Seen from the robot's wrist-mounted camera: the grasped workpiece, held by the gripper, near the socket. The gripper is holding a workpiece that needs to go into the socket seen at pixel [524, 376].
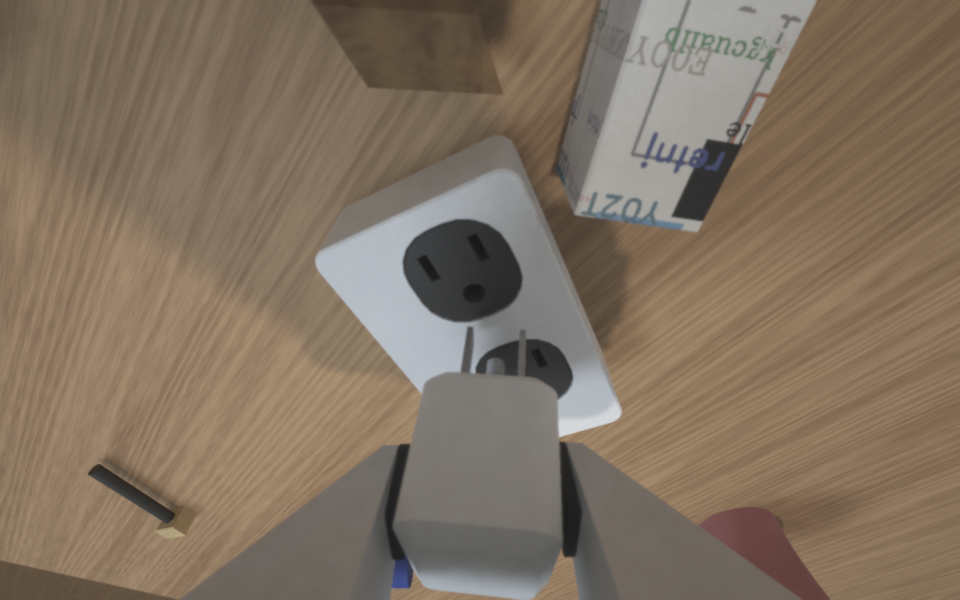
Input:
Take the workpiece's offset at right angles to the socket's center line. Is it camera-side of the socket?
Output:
Yes.
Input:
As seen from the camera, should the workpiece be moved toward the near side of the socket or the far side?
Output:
far
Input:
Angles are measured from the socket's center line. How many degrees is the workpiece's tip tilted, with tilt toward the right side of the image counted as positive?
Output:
7°
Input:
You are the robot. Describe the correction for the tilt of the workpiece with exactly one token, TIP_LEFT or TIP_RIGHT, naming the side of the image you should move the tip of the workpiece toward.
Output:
TIP_LEFT
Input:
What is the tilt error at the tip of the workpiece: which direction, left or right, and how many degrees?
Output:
Right, 7°
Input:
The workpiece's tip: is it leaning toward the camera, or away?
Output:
toward
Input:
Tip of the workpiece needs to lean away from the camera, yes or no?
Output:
Yes
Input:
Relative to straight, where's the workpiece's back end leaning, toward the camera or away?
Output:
It's leaning away from the camera.
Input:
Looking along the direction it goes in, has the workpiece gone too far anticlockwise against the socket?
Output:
No
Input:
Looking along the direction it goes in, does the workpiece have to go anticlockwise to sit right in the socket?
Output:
Yes
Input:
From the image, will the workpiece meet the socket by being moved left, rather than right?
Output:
No
